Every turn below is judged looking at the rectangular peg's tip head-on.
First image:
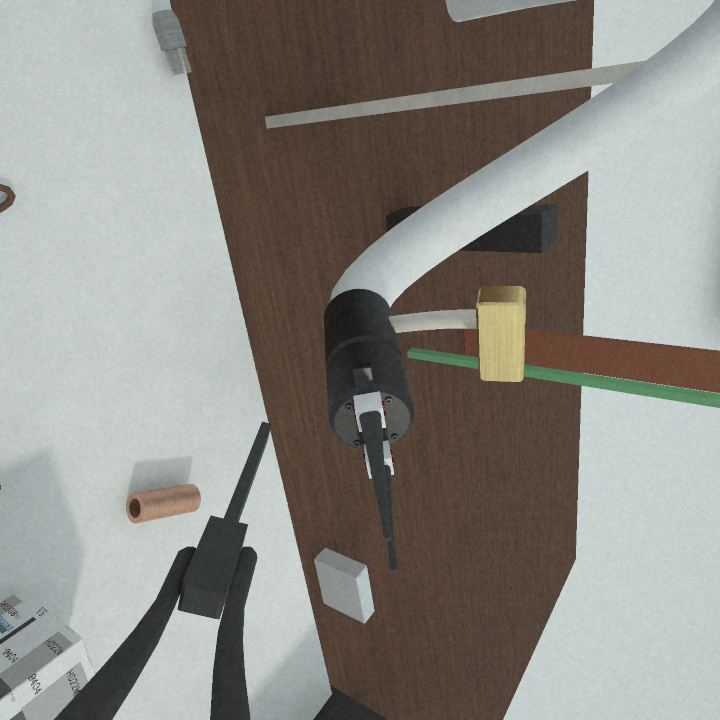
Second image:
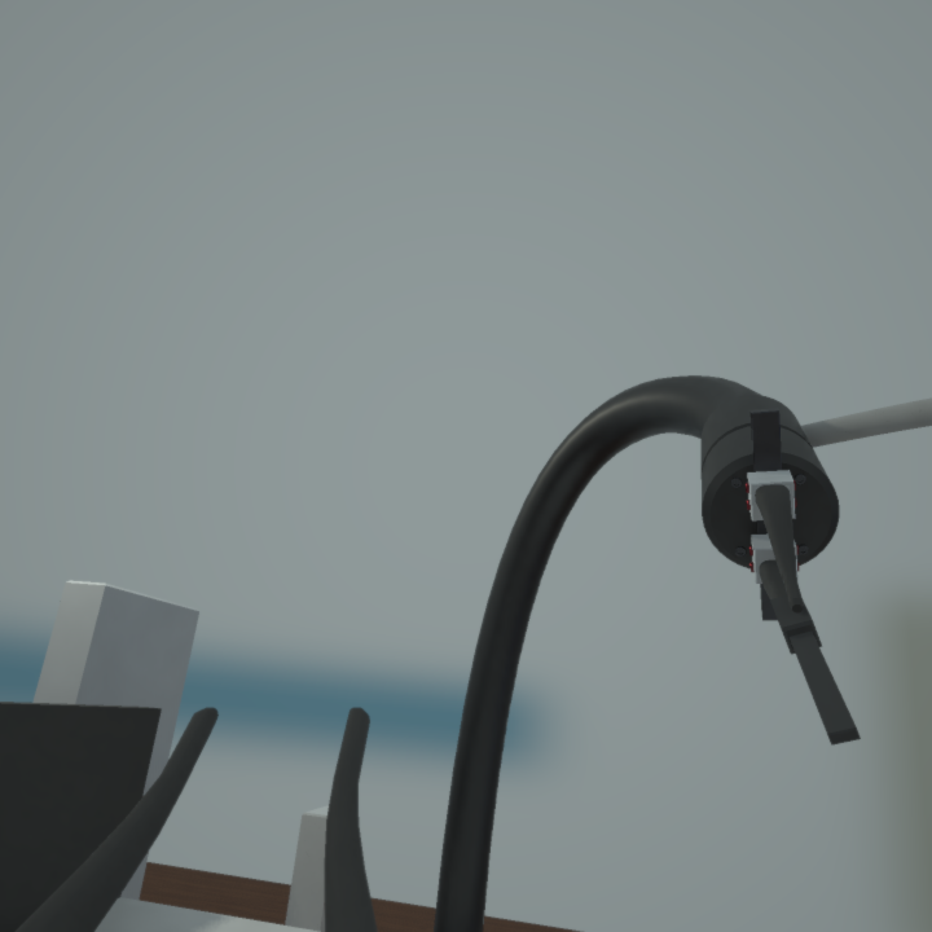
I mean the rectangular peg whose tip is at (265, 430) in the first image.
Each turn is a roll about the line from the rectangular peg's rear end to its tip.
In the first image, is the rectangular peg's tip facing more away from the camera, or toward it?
Away

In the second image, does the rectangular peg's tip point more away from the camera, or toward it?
Toward

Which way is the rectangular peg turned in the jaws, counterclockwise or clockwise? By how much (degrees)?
Counterclockwise, 16°
